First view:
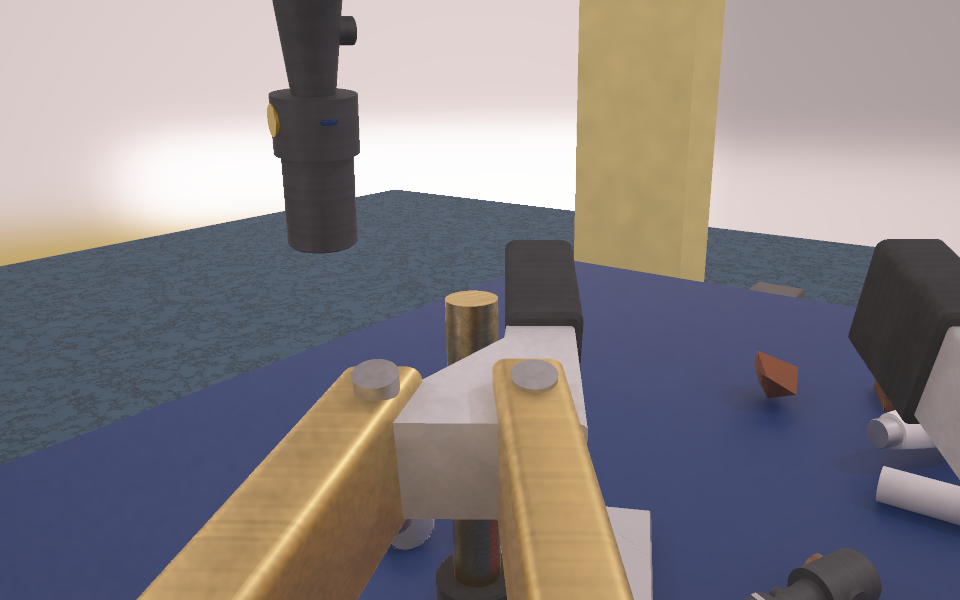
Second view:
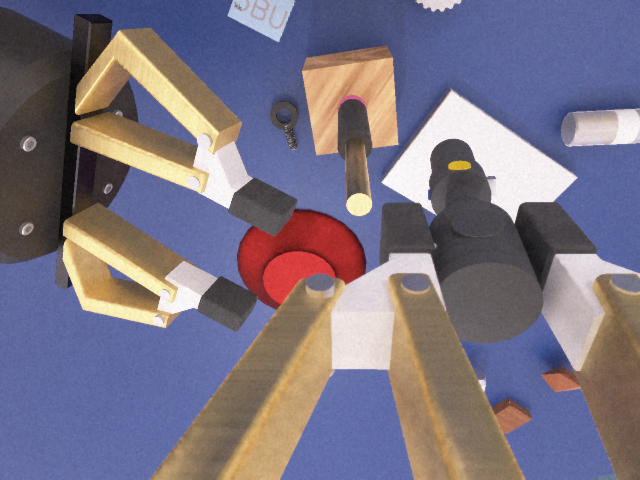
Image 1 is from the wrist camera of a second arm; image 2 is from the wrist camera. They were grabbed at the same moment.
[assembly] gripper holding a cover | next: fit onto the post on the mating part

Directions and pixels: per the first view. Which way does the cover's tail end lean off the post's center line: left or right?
Right

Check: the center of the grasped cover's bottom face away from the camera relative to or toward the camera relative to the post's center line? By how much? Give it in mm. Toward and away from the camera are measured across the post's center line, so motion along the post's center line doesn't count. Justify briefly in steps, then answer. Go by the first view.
The first view: leading end at (323, 242), post at (471, 298)
The second view: leading end at (451, 158), post at (359, 204)
Let g be the gap along the axis, d the offset away from the first view's camera, and s the offset to the right in the first view
s ≈ -25.6 mm
In the first view it looks 11.3 mm out along the axis: 0.95 g + 0.3 d + 0.03 s = 11.3
In the second view it looks 29.7 mm across the axis (right is positive): 0.95 d - 0.32 s = 29.7
Solving: g = 5.6 mm, d = 22.6 mm
So: Away, 22.6 mm

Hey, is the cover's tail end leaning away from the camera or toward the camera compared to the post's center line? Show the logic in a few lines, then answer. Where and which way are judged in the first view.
If it were straight, the cover would be seen about 77° from end-on
It's seen about 71° from end-on
Its tail end leans 77 - 71 = 6° toward the camera, so its leading end points away from the camera
So: Toward
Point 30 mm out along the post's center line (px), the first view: (467, 114)
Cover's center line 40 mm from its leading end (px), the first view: (308, 17)
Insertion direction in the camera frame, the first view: [0.02, 0.95, 0.30]
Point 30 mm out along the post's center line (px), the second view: (362, 253)
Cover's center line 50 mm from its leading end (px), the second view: (472, 246)
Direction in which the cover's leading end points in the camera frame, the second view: [0.14, -0.54, 0.83]
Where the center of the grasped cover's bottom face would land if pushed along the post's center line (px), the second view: (447, 151)
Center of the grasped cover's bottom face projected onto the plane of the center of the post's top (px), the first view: (325, 270)
